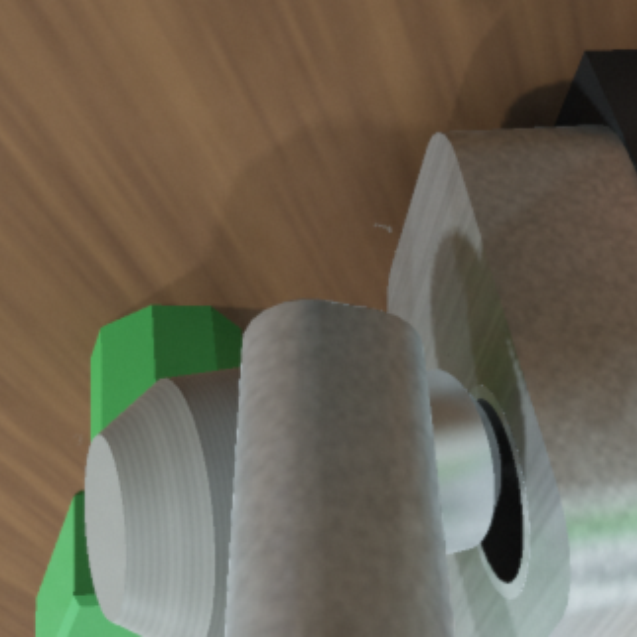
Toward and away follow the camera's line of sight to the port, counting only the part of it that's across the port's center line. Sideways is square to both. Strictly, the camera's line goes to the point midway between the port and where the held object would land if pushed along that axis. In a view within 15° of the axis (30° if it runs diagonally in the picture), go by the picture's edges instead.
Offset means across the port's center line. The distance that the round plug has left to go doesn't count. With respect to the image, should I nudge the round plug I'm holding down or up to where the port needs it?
down

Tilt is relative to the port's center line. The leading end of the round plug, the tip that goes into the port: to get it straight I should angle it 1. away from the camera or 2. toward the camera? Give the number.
2

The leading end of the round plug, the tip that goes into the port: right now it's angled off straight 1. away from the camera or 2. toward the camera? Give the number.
1

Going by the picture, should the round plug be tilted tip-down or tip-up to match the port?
tip-down

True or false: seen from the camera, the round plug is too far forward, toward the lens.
True

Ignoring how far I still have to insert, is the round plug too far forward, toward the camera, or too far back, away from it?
It's too far forward.
